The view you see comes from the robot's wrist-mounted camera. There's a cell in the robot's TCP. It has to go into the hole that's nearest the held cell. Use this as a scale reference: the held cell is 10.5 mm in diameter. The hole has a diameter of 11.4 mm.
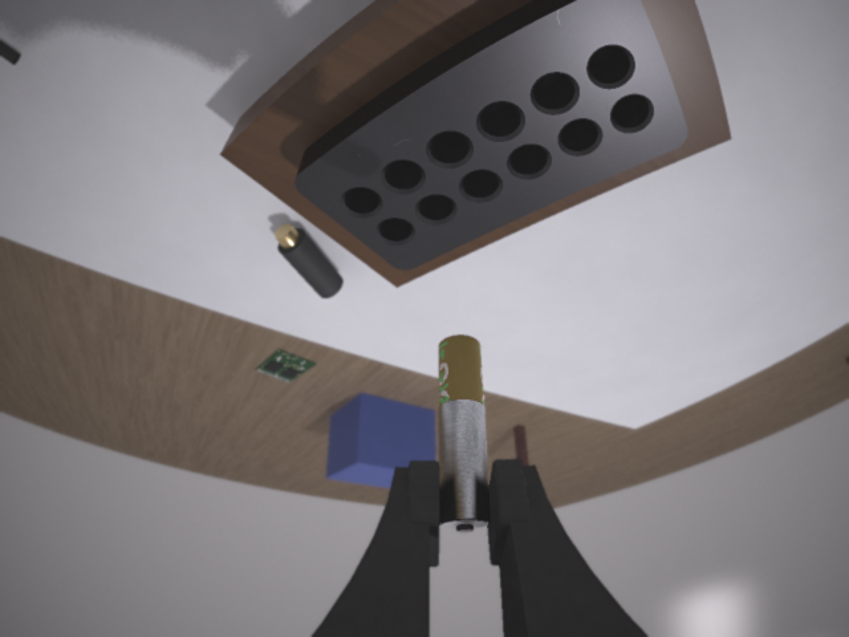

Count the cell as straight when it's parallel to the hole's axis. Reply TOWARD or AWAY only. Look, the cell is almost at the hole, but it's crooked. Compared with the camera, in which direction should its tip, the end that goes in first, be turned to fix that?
TOWARD
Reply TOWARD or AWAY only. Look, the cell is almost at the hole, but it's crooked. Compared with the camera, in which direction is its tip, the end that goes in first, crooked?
AWAY
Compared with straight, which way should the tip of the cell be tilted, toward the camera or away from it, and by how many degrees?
Toward the camera, 3°
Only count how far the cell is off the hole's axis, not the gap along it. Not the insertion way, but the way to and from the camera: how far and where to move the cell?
3.1 mm farther from the camera
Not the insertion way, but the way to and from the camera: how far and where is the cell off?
3.1 mm too close to the camera
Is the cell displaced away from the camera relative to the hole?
No
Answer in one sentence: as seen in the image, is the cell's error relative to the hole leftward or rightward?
Its error is rightward.
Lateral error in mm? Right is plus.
4.9 mm
